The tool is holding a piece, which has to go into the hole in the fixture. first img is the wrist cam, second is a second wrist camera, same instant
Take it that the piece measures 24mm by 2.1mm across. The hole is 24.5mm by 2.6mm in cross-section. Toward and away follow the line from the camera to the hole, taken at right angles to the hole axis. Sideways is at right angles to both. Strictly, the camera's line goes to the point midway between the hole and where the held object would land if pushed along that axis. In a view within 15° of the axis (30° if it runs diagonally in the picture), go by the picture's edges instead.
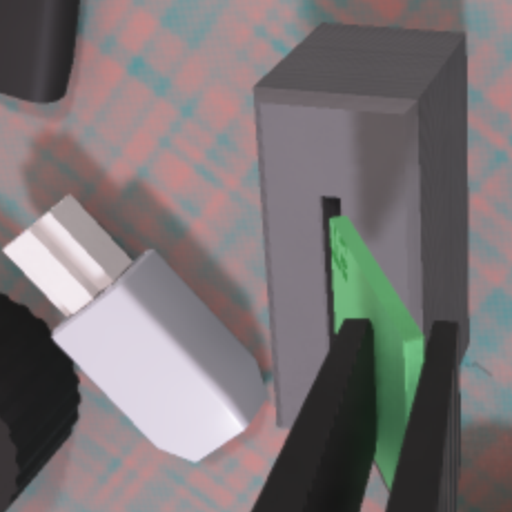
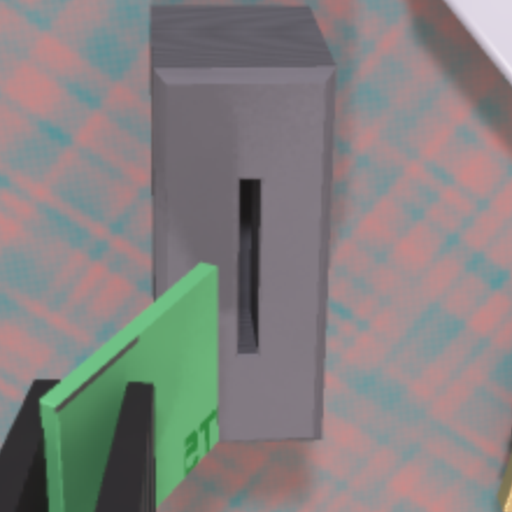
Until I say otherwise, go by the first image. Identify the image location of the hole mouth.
(334, 279)
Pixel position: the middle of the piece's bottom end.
(342, 303)
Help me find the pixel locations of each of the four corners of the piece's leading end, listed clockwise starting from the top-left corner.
(329, 217), (346, 214), (354, 386), (338, 389)
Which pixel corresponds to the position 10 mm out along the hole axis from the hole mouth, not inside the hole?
(309, 317)
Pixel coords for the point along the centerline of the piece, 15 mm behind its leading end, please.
(374, 361)
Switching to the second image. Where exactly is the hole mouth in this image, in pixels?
(249, 269)
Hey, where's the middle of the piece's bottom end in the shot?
(210, 353)
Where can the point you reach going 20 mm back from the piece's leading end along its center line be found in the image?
(119, 441)
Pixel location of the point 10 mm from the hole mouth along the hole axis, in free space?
(256, 307)
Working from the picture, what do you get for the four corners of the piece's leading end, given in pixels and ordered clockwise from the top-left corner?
(201, 261), (217, 265), (219, 440), (203, 435)
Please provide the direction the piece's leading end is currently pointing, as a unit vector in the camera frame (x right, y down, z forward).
[0.46, -0.35, 0.82]
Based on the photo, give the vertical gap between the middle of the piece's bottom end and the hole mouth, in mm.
13 mm
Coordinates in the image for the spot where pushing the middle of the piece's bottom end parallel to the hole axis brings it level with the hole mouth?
(205, 301)
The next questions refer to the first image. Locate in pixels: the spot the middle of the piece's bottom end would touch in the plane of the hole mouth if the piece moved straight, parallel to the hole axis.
(372, 255)
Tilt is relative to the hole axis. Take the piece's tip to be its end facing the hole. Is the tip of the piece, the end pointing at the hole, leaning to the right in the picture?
No
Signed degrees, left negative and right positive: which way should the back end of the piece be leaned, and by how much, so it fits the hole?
-26°
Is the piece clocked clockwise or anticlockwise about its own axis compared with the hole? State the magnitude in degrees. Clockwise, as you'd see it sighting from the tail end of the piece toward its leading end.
0°
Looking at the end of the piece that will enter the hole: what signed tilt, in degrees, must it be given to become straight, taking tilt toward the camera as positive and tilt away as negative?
20°
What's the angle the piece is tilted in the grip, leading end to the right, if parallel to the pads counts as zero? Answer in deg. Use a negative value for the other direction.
-25
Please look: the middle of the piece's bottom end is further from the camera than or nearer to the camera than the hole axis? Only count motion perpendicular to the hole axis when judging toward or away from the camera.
Nearer
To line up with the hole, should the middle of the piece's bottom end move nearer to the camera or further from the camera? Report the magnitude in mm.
Further, 7 mm
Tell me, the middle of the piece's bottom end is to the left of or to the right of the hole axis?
Right
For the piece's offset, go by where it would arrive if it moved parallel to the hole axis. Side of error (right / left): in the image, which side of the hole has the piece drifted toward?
Right
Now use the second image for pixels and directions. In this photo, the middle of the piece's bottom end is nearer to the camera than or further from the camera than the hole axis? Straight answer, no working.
Further
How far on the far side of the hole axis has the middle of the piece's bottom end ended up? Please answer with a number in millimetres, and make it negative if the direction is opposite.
4
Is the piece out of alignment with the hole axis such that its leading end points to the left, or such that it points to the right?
Right
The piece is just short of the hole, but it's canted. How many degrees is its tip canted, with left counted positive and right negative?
-32°
